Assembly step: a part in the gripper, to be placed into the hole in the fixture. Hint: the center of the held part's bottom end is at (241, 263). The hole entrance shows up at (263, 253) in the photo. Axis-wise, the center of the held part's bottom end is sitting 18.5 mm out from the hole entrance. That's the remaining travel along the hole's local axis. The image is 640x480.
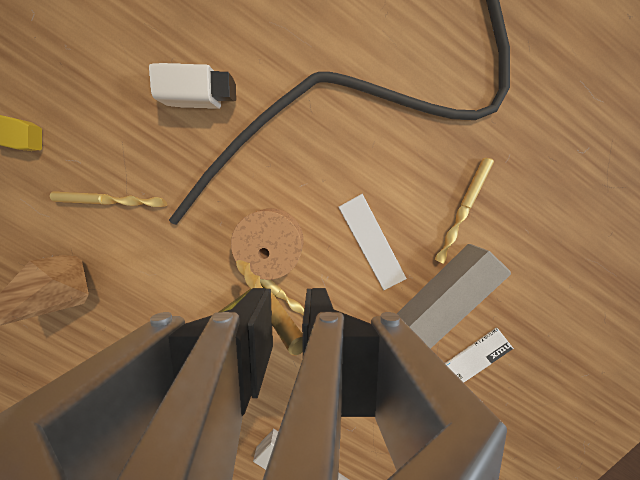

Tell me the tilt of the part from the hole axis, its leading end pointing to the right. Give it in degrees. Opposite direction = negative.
-30
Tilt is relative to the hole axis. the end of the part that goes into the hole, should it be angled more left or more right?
right
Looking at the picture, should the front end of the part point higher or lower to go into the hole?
lower
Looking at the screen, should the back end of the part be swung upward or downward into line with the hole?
upward
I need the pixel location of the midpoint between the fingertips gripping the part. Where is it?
(289, 317)
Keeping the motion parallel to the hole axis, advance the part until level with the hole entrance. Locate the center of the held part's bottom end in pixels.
(251, 254)
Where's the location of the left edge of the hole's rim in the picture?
(258, 253)
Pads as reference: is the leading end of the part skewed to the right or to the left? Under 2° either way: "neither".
left
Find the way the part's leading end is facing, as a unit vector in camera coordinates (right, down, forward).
[-0.50, -0.29, 0.82]
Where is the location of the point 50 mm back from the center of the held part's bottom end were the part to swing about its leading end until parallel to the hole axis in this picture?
(197, 305)
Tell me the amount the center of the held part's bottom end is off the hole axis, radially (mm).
8 mm
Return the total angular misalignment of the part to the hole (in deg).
31°
